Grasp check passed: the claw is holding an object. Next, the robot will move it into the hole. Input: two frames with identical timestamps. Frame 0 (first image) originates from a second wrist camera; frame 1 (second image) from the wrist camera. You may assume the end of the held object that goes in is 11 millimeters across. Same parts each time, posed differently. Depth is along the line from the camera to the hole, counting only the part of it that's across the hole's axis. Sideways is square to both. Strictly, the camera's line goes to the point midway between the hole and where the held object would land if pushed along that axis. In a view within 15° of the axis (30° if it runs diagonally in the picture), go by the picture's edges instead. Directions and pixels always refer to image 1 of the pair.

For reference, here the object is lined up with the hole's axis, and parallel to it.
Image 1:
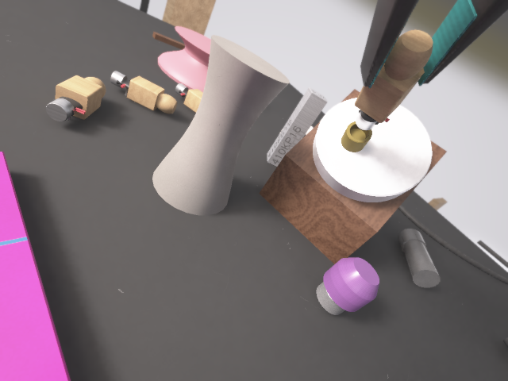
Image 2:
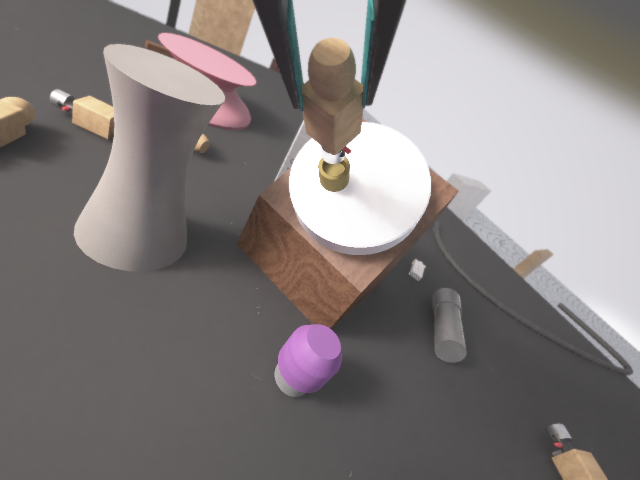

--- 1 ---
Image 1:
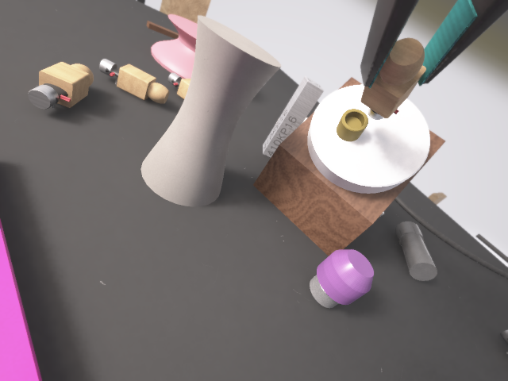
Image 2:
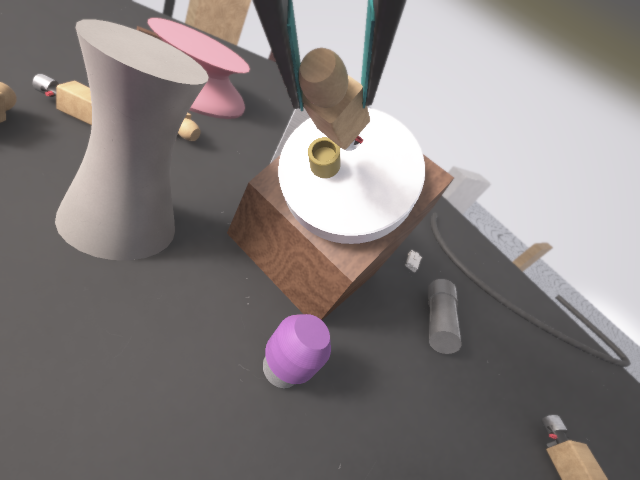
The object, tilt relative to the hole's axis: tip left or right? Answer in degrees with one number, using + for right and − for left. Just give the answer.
5

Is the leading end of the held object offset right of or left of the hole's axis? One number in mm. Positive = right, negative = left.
8
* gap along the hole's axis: 3 mm

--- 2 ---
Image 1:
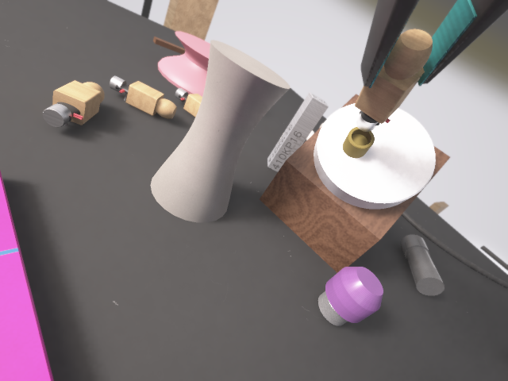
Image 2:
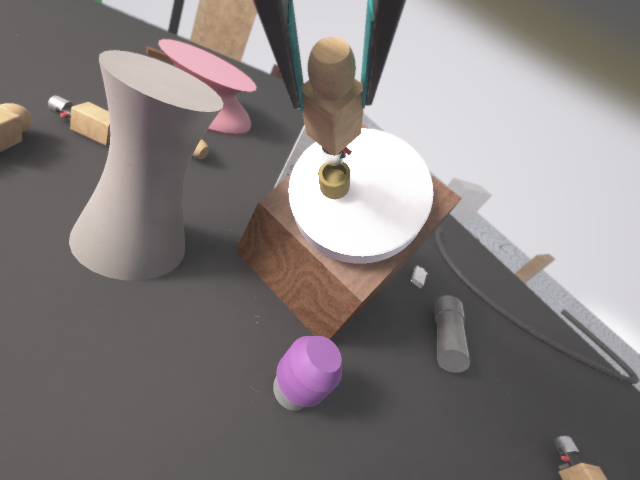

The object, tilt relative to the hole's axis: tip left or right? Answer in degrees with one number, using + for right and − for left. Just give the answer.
1

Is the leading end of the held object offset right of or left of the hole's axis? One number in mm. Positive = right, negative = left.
-2
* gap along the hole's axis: 8 mm
